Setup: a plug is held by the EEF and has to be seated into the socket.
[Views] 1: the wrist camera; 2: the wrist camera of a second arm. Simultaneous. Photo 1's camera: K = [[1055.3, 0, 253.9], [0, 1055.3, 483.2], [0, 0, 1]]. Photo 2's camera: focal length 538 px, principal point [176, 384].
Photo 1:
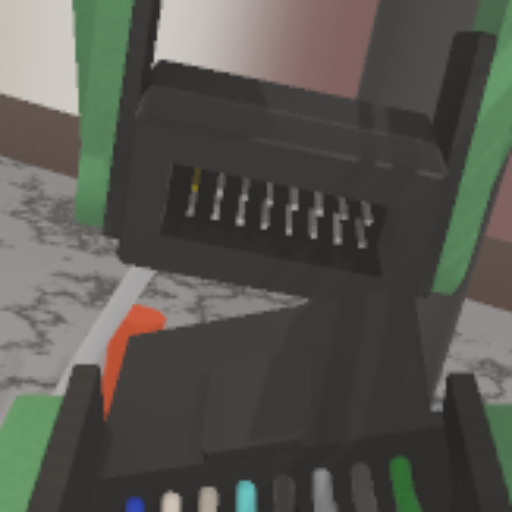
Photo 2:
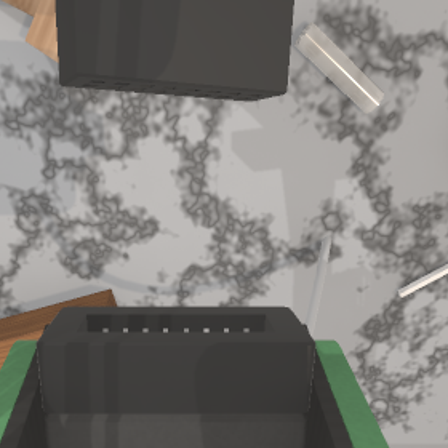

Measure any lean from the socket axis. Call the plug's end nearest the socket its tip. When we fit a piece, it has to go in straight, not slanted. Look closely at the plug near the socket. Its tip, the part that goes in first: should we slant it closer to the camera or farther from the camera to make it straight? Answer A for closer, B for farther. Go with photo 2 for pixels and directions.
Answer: B
